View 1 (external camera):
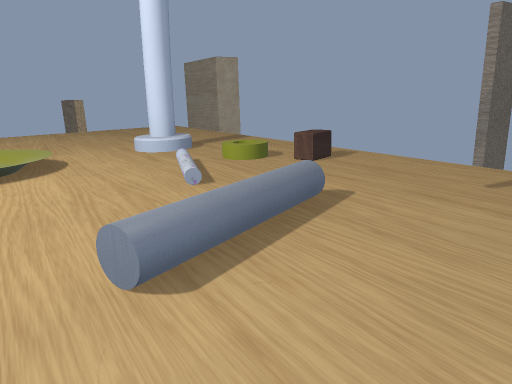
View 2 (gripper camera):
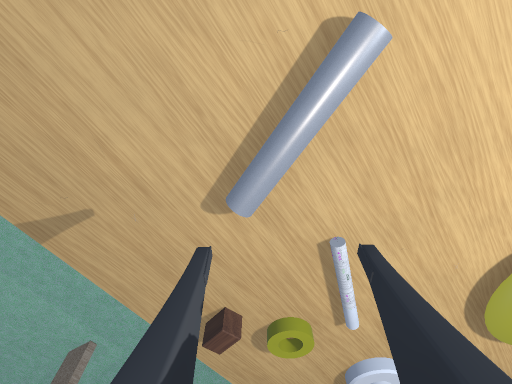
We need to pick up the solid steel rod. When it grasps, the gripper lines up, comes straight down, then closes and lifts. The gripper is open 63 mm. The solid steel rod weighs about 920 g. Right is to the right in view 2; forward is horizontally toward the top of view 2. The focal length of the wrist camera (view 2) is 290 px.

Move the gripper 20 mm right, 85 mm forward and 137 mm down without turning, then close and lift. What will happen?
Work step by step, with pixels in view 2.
Open fingertips: [257, 23] and [349, 20]
Their height above the table: 9 mm
Way in: a finger hits the solid steel rod at [364, 24].
Answer: A finger hits the solid steel rod on the way in.

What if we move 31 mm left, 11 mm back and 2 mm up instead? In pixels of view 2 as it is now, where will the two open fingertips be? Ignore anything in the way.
[143, 272] and [284, 270]

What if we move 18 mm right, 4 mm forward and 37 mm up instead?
[252, 320] and [453, 318]

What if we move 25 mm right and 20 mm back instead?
[268, 283] and [404, 281]

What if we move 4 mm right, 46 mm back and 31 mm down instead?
[231, 273] and [336, 272]

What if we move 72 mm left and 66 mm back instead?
[89, 341] and [204, 340]

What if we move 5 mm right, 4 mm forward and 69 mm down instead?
[233, 171] and [333, 169]

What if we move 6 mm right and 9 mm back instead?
[227, 266] and [368, 264]

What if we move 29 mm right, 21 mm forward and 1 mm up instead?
[281, 212] and [443, 209]
